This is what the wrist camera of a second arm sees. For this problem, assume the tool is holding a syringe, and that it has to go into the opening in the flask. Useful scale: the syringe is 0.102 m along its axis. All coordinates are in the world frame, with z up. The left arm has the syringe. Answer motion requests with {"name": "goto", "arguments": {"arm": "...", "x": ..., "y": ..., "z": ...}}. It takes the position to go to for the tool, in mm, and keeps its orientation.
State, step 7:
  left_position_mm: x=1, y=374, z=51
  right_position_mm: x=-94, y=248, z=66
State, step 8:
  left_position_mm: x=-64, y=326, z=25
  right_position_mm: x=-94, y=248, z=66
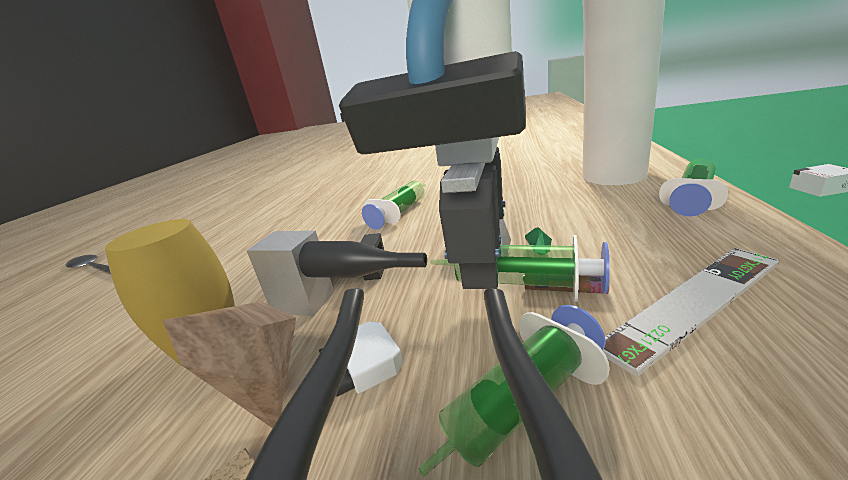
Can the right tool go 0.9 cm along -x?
{"name": "goto", "arguments": {"arm": "right", "x": -103, "y": 248, "z": 66}}
